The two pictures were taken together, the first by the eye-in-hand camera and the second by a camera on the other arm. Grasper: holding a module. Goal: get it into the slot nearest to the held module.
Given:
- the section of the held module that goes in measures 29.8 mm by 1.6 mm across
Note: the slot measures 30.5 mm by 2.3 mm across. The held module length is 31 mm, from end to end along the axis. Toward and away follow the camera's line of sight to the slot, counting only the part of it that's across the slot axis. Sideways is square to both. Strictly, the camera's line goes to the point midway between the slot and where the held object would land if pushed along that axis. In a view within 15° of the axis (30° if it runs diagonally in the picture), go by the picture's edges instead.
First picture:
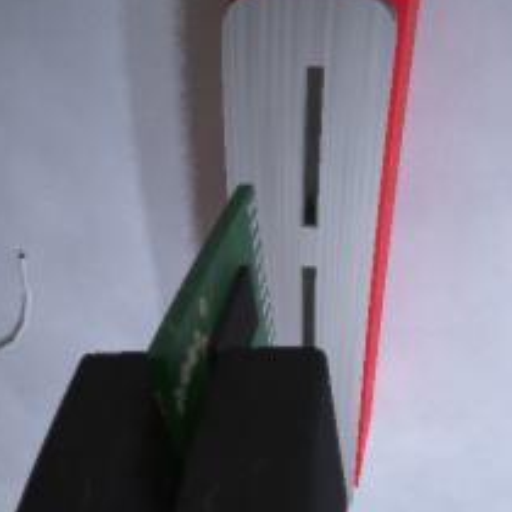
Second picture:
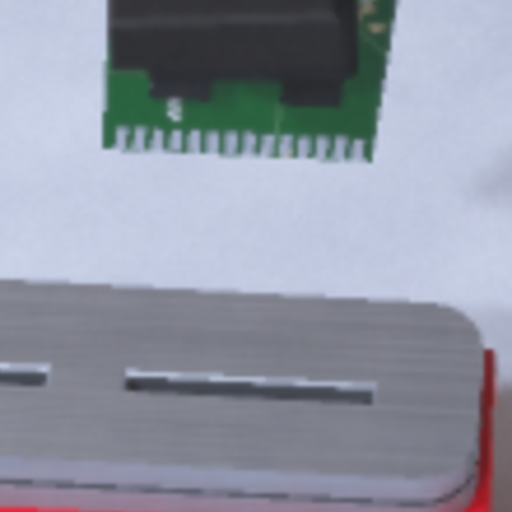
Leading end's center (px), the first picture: (263, 303)
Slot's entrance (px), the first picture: (311, 151)
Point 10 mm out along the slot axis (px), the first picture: (302, 177)
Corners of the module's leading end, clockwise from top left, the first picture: (238, 183), (253, 182), (286, 401), (274, 401)
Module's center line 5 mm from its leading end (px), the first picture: (256, 327)
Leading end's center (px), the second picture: (237, 151)
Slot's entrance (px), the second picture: (249, 387)
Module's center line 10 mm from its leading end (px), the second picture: (244, 91)
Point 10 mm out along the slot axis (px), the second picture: (244, 337)
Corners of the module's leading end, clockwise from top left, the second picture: (102, 139), (371, 152), (371, 163), (101, 150)
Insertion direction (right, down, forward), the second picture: [-0.04, 0.62, 0.78]
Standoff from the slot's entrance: 43.7 mm
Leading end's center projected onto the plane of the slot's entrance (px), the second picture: (257, 388)
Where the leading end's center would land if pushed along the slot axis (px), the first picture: (311, 145)

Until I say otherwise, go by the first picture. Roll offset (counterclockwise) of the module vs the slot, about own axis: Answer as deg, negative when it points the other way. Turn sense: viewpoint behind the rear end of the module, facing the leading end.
+6.8

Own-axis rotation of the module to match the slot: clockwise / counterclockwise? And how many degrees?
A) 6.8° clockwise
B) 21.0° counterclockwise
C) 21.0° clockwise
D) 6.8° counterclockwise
A

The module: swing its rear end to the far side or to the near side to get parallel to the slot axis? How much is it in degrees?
7.0° to the far side

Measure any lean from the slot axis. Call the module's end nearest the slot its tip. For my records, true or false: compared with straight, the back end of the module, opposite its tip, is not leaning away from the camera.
True

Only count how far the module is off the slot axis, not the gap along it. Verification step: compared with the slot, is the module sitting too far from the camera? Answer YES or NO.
NO

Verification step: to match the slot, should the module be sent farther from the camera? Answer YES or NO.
YES
